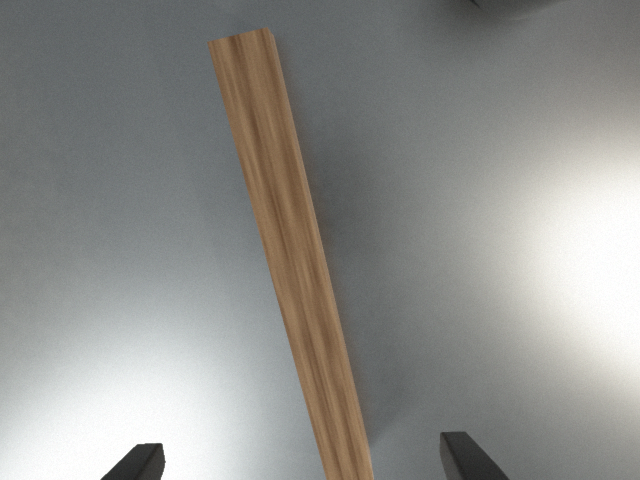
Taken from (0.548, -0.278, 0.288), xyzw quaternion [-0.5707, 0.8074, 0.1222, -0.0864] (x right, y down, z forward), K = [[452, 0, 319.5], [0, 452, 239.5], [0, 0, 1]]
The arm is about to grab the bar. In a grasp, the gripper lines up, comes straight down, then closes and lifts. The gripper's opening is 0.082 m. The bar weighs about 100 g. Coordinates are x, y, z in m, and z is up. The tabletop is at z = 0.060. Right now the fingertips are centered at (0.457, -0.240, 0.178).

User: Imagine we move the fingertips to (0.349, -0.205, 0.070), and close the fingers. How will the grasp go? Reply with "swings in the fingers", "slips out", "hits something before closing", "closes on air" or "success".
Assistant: success
